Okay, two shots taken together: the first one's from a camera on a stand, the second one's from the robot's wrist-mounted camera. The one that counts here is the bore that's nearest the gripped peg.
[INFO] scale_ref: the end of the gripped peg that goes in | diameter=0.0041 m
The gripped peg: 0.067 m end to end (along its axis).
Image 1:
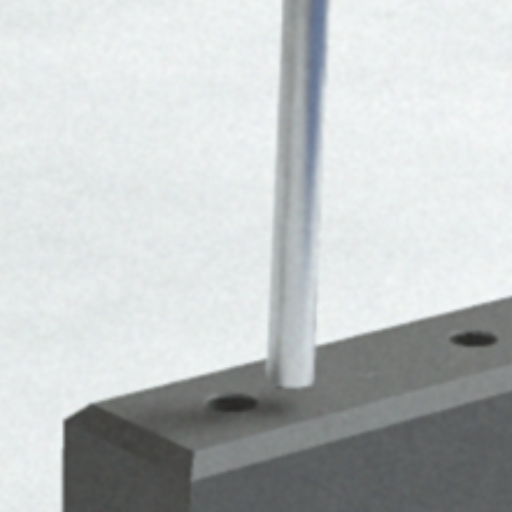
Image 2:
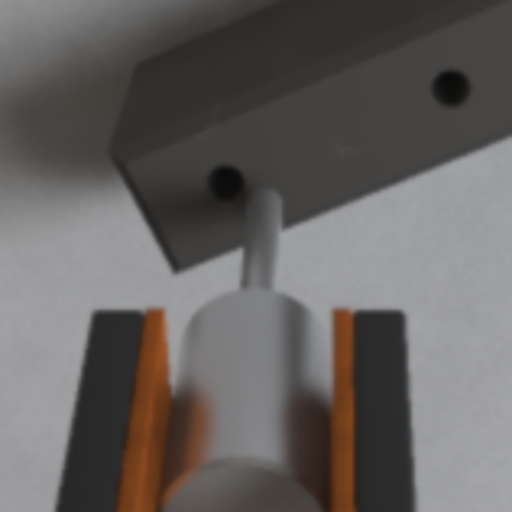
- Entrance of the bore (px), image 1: x=230, y=402
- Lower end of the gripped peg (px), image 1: x=289, y=382
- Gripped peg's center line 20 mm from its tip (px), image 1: x=299, y=155
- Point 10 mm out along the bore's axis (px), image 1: x=233, y=290
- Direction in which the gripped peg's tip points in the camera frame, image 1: [-0.06, 0.97, 0.25]
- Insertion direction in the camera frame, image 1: [-0.05, 0.97, 0.26]
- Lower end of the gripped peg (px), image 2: x=264, y=203
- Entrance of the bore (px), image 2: x=225, y=183
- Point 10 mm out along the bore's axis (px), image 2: x=220, y=218
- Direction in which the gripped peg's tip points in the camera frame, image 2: [-0.01, -0.48, 0.88]
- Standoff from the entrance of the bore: 2.0 mm
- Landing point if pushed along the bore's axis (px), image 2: x=265, y=196
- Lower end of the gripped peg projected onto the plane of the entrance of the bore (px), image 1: x=288, y=404
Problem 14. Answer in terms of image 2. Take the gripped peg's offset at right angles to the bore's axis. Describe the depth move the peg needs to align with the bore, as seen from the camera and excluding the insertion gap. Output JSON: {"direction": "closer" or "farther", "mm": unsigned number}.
{"direction": "closer", "mm": 1.0}
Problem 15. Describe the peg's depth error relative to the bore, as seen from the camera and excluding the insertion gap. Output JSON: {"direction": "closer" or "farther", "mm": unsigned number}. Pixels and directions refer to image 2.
{"direction": "farther", "mm": 1.0}
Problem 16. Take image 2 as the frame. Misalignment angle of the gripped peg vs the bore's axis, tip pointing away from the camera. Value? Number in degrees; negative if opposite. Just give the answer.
+0.3
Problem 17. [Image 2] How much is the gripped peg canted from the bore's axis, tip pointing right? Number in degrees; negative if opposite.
-0.8
